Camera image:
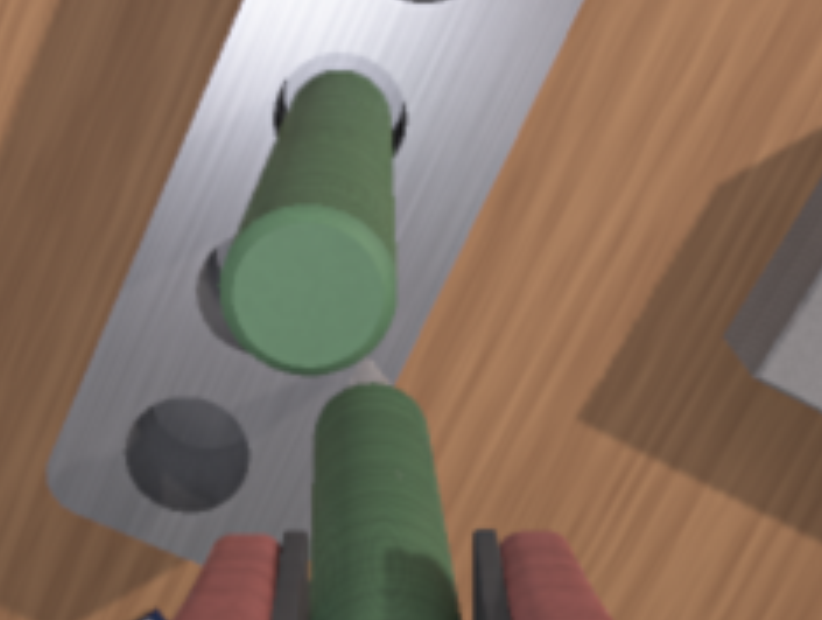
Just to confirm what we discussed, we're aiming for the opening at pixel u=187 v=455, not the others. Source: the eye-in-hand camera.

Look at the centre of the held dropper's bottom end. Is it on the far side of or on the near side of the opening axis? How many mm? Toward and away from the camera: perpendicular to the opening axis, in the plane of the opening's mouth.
near side, 17.5 mm
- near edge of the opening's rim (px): (198, 397)
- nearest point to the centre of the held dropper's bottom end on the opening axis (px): (182, 468)
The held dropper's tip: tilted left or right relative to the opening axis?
left
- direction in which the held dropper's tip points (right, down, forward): [-0.02, -0.27, 0.96]
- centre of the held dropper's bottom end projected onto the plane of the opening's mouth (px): (366, 356)
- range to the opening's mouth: 17.7 cm
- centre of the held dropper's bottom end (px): (366, 367)
